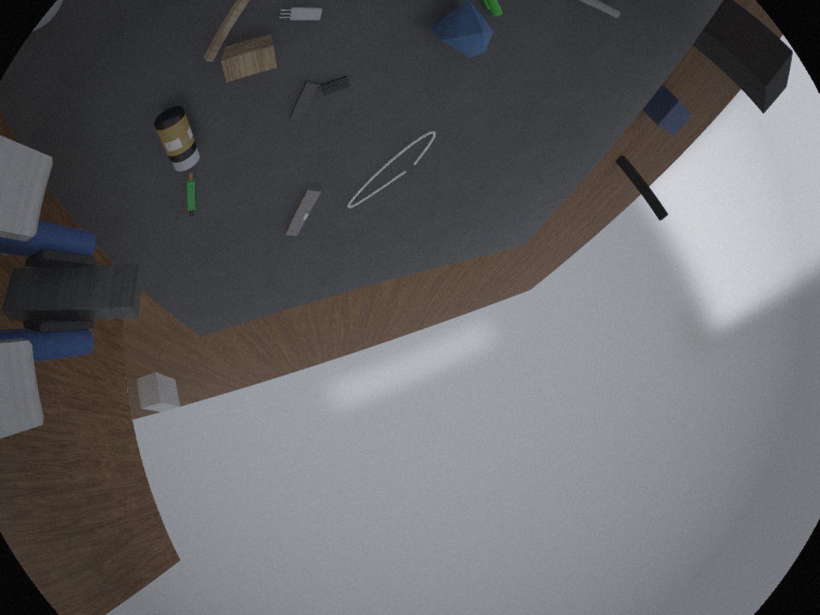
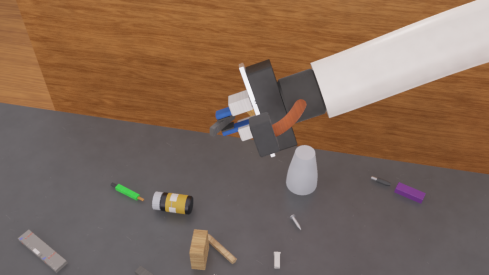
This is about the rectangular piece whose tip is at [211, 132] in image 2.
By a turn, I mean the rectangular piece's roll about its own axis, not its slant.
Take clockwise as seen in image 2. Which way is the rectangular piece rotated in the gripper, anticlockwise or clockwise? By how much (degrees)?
28 degrees clockwise
